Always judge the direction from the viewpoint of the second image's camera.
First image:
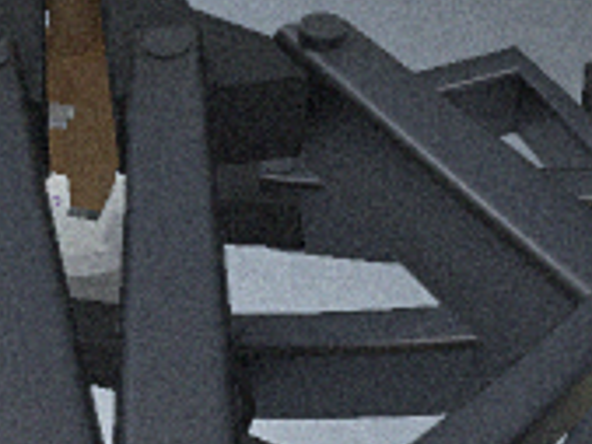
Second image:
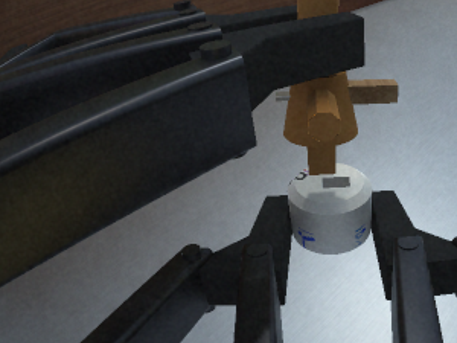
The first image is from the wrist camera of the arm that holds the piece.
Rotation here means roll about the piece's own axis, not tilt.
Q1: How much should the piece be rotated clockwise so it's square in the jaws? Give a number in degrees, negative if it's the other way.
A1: -22
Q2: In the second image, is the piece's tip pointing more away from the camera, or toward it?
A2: away
